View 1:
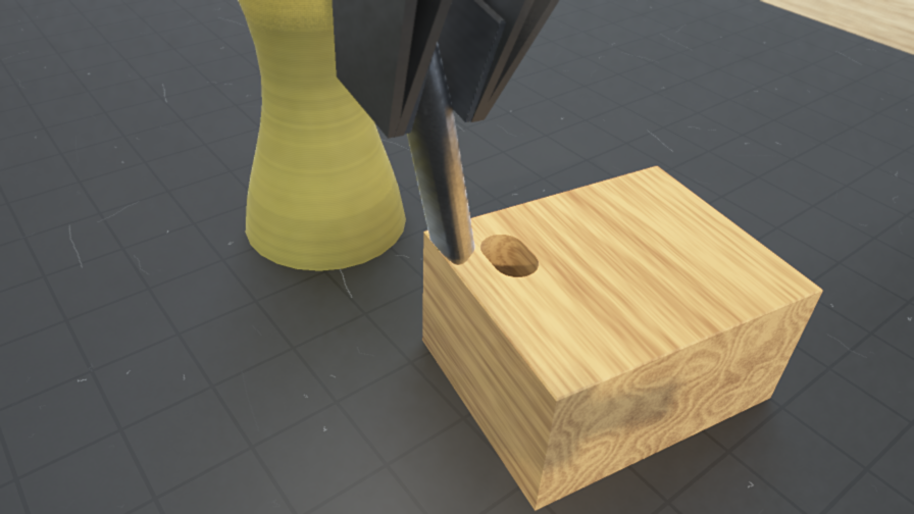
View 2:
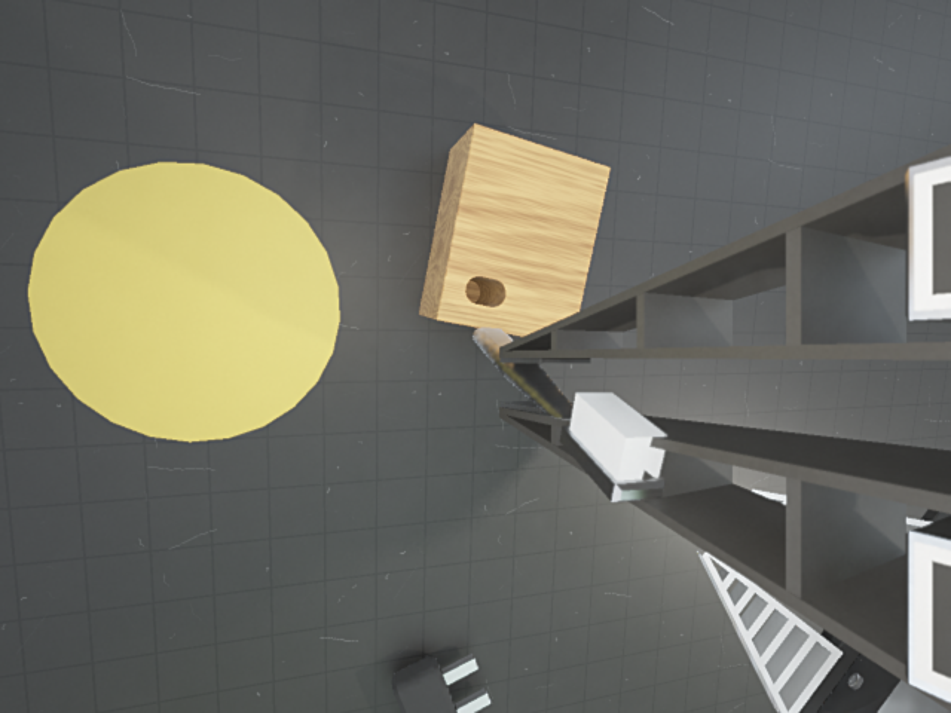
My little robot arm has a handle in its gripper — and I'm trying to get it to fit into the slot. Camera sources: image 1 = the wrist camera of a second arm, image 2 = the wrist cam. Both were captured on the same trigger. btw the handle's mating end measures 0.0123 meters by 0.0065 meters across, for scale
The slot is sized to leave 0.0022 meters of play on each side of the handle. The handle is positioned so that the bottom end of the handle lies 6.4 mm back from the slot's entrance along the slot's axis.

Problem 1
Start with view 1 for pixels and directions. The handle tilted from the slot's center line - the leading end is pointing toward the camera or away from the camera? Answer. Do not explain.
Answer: Away
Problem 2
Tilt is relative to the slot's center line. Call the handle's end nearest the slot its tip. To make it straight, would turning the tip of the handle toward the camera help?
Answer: Yes
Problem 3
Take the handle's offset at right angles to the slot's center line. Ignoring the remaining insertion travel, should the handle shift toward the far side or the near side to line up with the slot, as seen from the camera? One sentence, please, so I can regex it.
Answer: It should shift toward the far side.
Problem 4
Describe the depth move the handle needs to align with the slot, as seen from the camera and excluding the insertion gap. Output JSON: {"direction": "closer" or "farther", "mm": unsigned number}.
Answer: {"direction": "farther", "mm": 9.3}
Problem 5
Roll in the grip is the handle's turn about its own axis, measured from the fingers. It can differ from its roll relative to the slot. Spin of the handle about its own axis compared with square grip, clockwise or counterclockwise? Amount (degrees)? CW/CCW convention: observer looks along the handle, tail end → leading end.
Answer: 0°
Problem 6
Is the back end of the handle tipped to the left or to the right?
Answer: left
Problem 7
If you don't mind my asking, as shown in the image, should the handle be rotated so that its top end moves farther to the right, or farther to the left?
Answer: Its top end should move 9° farther to the right.
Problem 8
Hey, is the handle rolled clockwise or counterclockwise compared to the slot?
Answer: Counterclockwise
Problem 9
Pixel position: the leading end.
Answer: (454, 254)
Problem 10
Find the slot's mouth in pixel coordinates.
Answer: (509, 255)
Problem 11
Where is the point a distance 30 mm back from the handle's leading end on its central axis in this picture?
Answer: (433, 147)
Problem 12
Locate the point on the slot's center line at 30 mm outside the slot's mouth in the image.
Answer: (521, 145)
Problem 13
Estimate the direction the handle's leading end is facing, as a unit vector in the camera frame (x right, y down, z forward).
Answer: [0.13, 0.69, 0.71]
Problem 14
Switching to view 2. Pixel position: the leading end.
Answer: (485, 333)
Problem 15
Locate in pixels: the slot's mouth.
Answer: (486, 291)
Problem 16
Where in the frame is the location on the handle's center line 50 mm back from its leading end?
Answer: (533, 382)
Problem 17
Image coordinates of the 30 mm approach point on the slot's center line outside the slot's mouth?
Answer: (513, 292)
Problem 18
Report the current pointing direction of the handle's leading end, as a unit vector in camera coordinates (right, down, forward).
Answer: [-0.26, -0.33, 0.91]
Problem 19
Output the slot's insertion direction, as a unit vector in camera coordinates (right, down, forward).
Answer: [-0.28, -0.13, 0.95]
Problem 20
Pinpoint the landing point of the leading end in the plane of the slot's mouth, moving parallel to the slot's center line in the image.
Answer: (480, 331)
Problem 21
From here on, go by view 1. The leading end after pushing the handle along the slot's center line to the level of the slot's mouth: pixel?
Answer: (453, 276)
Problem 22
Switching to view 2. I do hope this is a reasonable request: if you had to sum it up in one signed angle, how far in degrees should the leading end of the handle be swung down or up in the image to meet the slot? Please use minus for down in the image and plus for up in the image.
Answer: -12°
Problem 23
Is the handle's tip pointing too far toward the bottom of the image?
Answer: No
